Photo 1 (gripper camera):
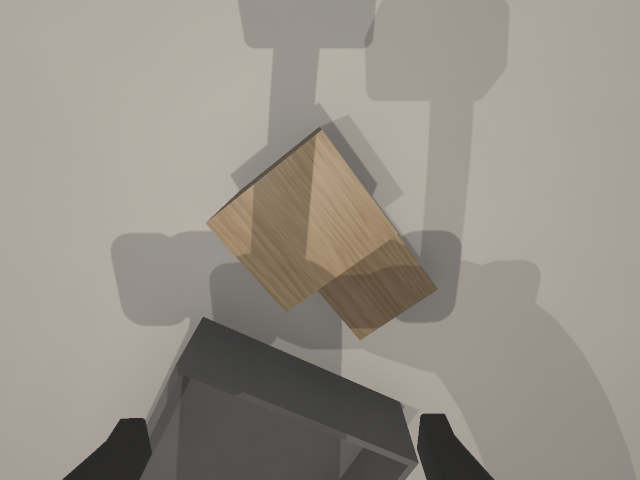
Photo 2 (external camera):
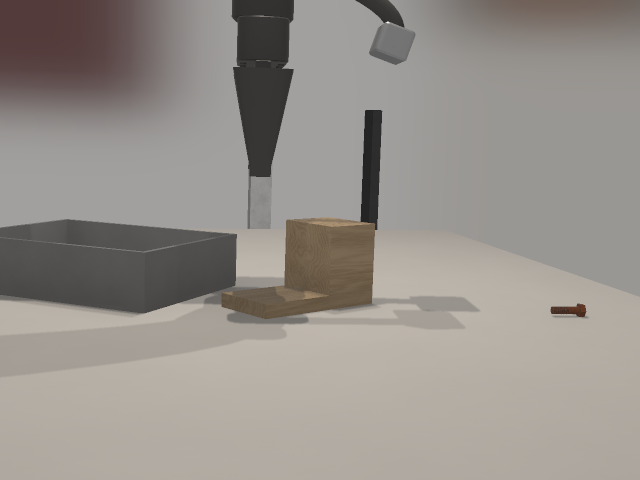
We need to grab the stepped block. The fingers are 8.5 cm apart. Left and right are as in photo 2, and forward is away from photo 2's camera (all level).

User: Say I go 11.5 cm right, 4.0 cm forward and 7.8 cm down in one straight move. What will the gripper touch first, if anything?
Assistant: The stepped block
